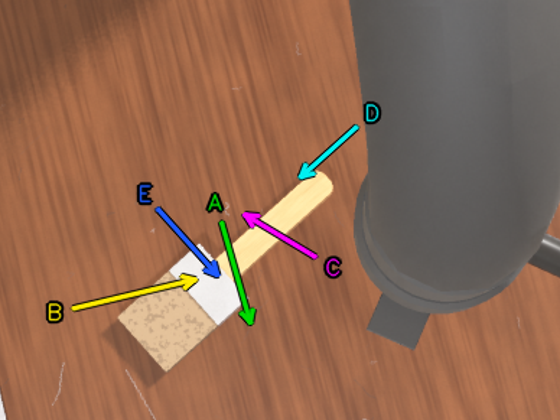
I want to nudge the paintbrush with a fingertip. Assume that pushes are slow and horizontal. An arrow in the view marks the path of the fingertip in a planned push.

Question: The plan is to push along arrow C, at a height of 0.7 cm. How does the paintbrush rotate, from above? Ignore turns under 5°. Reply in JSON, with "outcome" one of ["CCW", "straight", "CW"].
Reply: {"outcome": "CCW"}
